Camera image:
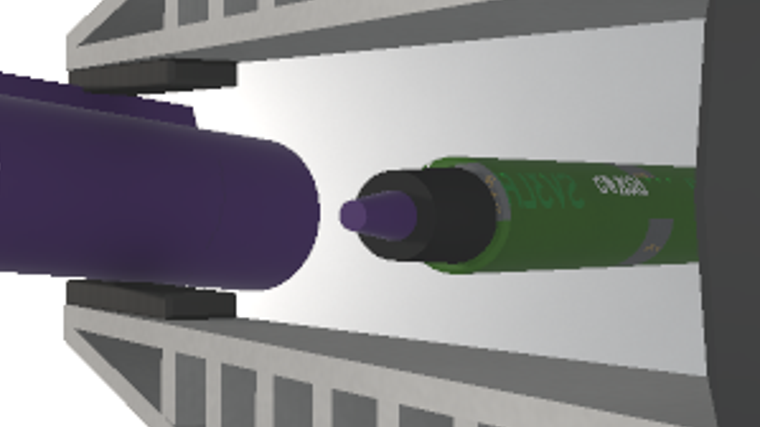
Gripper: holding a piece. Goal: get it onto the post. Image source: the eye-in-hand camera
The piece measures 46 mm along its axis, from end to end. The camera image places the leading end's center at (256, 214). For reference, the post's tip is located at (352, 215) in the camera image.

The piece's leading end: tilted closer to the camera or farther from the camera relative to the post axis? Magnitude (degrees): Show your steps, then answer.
Leading end at (256, 214)
30 mm back along its center line: (61, 191)
If it were straight, that would be at (67, 215)
The difference has a component of 6.6 px farther from the camera
At about 7.84 px/mm, that's 6.6 / 7.84 = 0.8 mm
Its rear end leans asin(0.8 / 30) = 2° that way, so its leading end points closer to the camera
Final answer: 2 deg closer

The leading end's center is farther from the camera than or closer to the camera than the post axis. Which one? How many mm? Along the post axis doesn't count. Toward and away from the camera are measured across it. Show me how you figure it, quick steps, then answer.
Leading end at (256, 214), post at (352, 215)
Gap along the axis ≈ 12.1 mm
Pushed straight on, it lands at (321, 214)
Its miss has a component of 31.4 px farther from the camera
Scale that way ≈ 7.91 px/mm
Offset = 31.4 / 7.91 = 4.0 mm
Final answer: 4.0 mm farther

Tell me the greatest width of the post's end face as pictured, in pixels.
31

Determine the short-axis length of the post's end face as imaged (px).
27
